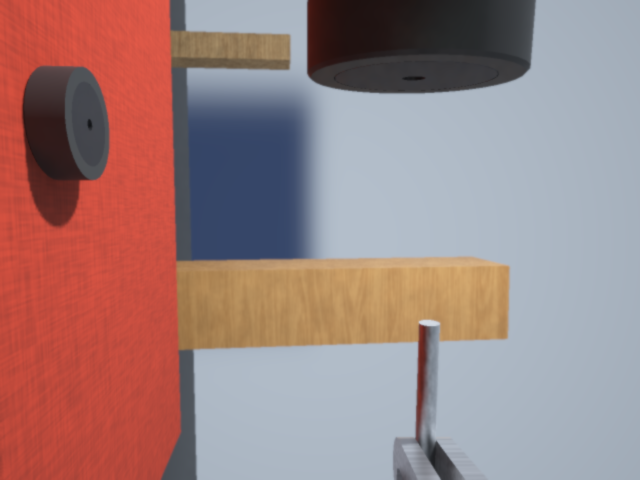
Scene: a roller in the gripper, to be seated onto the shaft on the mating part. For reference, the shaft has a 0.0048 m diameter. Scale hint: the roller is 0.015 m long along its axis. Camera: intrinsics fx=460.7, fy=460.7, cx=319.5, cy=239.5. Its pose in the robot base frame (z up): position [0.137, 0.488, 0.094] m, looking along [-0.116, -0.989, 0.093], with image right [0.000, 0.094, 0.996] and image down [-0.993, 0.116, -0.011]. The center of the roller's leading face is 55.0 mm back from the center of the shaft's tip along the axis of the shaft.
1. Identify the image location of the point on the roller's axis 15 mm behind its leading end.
(416, 4)
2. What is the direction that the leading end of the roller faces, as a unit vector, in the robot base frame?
[-1.00, -0.05, 0.00]
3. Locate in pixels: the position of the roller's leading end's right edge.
(527, 74)
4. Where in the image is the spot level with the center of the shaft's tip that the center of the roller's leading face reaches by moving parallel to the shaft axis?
(406, 323)
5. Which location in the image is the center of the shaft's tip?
(429, 323)
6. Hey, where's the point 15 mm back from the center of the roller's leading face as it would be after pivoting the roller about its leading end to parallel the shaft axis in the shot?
(415, 6)
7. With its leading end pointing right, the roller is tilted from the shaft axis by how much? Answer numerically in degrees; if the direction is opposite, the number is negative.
-1
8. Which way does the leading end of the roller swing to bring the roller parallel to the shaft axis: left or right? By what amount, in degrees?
right, 1°
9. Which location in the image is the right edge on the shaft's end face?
(440, 323)
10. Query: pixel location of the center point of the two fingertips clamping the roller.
(408, 23)
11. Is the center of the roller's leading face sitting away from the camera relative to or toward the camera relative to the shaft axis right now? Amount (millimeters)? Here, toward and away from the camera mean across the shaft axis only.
toward, 2 mm
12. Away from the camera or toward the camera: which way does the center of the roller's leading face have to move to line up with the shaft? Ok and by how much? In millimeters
away, 2 mm
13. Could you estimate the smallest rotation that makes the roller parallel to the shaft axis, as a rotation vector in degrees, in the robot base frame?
[0, 0, -3]
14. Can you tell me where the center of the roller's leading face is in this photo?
(413, 78)
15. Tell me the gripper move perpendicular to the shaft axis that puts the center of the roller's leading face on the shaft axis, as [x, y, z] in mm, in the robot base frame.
[0.0, 0.1, 5.4]
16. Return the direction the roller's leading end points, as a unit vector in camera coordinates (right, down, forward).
[-0.01, 0.99, 0.17]
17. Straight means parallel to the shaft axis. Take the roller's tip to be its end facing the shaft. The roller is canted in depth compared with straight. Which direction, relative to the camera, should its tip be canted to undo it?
Toward the camera
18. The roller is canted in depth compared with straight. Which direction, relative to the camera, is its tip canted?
Away from the camera
